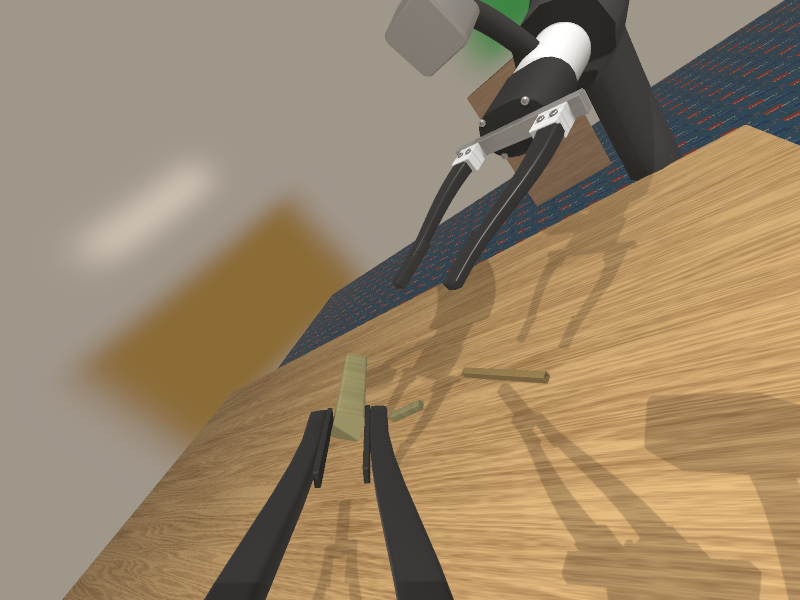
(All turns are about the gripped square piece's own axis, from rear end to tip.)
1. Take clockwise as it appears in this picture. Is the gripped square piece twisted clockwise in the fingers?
yes
